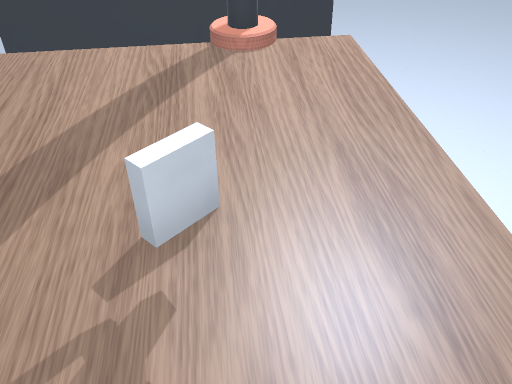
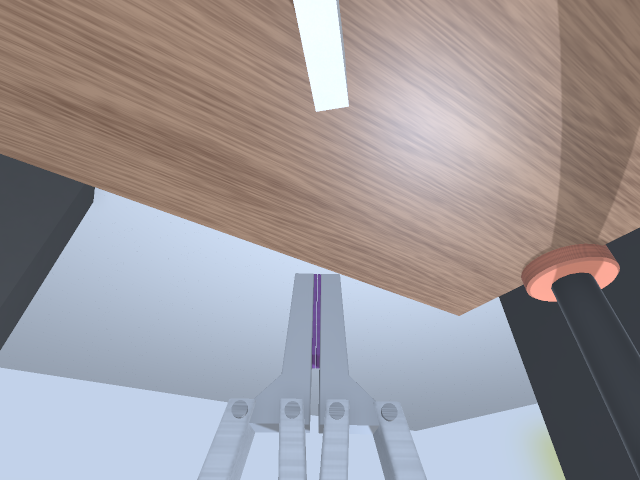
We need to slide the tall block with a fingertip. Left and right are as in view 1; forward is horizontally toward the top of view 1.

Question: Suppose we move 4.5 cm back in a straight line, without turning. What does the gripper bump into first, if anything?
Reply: Nothing
